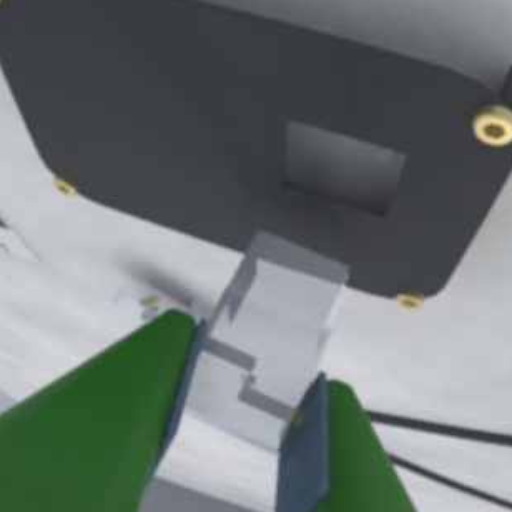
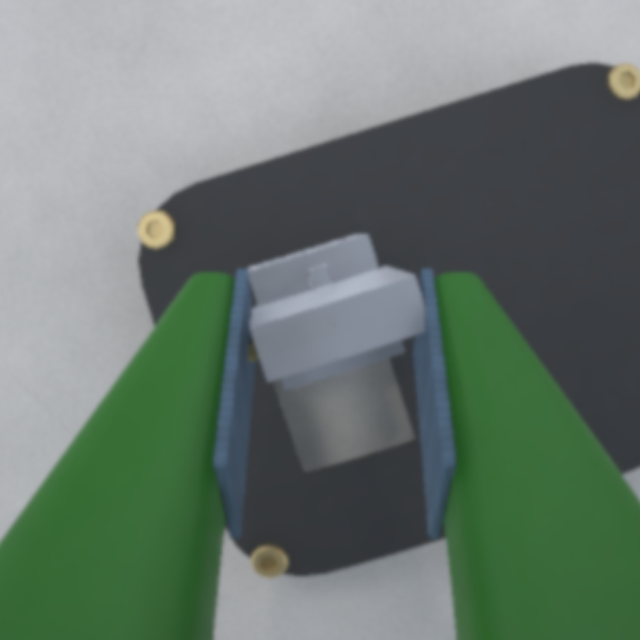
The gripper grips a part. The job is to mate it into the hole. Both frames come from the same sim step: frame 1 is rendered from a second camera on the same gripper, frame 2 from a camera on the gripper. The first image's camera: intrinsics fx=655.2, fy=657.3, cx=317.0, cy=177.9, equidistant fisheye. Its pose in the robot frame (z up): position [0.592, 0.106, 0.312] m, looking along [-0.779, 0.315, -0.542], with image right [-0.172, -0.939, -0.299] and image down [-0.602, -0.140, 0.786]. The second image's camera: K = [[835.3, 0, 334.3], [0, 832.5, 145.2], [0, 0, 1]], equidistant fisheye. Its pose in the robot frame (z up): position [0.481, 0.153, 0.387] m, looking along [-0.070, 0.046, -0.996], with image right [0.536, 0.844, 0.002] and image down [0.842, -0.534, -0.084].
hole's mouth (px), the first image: (338, 171)
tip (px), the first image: (301, 268)
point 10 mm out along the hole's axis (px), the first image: (320, 221)
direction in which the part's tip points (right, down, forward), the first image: [0.39, -0.75, 0.54]
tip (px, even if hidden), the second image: (319, 304)
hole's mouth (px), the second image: (342, 406)
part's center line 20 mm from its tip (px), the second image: (331, 318)
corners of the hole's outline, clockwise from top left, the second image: (267, 368), (381, 333), (415, 441), (303, 475)
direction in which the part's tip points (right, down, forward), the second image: [-0.10, 0.11, 0.99]
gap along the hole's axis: 10.2 mm
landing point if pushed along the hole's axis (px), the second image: (320, 298)
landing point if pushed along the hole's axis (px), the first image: (318, 222)

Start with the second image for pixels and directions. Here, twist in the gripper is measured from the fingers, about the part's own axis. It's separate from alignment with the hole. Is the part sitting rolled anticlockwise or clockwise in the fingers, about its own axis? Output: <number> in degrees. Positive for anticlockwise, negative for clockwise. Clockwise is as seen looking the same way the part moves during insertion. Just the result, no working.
17

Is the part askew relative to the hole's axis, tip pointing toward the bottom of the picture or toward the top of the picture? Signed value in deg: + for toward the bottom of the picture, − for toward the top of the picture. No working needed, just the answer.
1

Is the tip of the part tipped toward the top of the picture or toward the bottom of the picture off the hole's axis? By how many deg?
1° down

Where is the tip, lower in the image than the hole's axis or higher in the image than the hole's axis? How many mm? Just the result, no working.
18.0 mm higher

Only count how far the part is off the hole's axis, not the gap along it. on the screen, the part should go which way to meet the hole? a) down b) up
a
